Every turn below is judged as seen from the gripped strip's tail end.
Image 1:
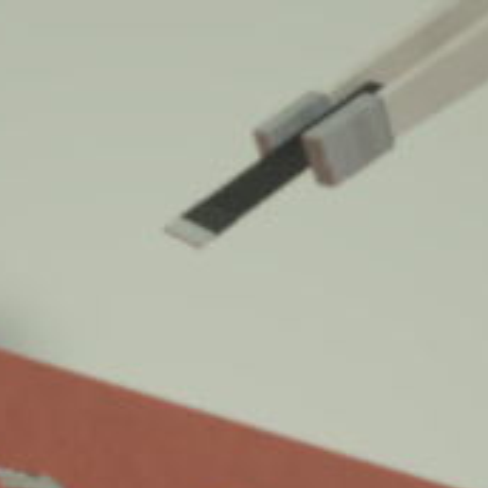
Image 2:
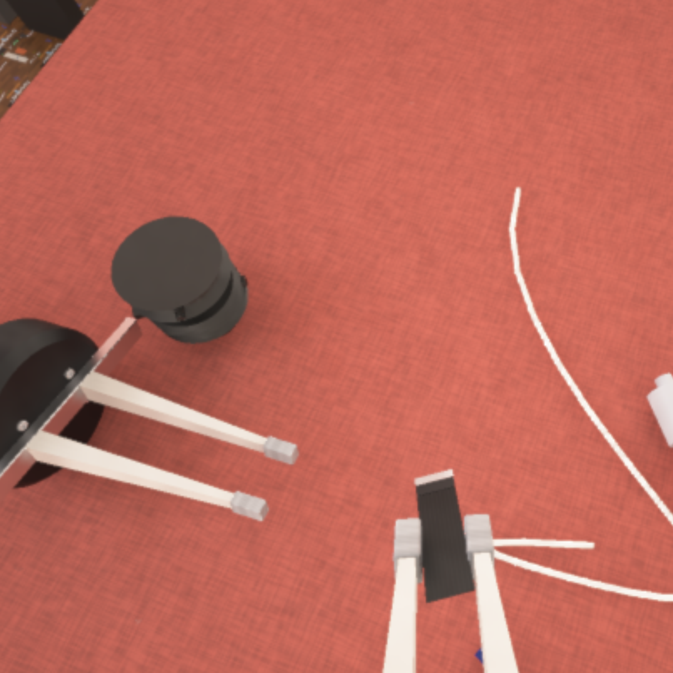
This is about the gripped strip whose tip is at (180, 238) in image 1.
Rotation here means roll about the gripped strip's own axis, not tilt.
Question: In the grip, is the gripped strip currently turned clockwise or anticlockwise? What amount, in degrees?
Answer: 11° anticlockwise
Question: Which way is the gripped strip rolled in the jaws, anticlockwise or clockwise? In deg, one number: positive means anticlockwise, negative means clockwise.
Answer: 11
